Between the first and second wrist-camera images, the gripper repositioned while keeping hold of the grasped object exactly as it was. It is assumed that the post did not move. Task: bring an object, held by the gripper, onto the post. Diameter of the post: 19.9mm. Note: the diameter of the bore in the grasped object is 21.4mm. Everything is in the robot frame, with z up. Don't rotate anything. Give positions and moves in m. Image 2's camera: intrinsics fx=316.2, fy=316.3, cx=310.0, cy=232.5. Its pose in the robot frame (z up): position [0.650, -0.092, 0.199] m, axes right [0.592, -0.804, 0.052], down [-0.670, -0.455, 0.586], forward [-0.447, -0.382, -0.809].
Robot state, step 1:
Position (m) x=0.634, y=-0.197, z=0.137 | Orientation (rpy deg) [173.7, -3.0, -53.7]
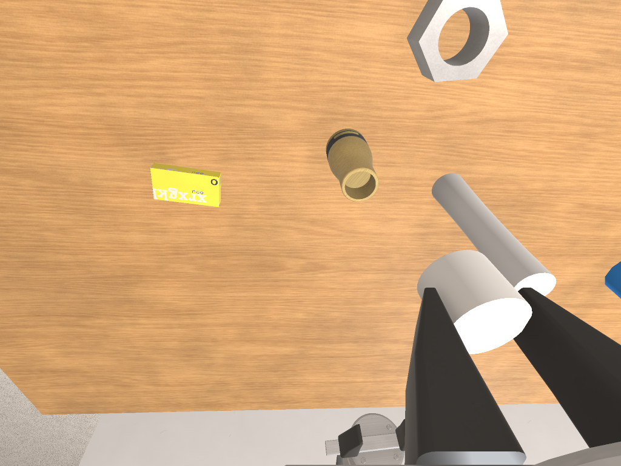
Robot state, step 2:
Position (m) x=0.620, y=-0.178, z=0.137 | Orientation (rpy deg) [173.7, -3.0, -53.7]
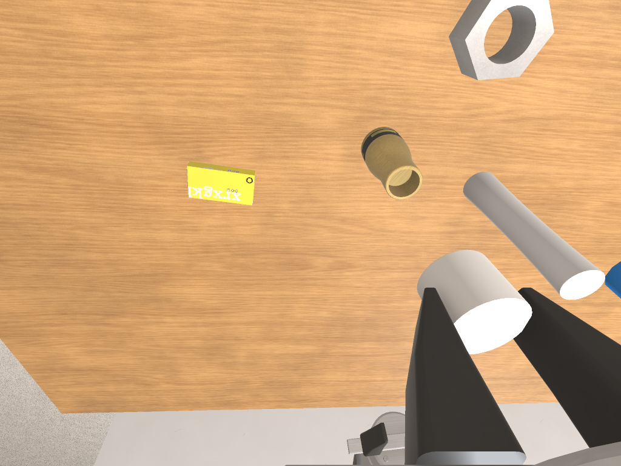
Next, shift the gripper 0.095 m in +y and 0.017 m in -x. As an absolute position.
x=0.603, y=-0.083, z=0.137

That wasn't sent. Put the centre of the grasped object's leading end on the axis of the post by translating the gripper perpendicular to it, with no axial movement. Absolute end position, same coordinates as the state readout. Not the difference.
x=0.621, y=-0.185, z=0.137

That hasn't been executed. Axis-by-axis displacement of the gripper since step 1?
x=-0.014, y=0.019, z=0.000
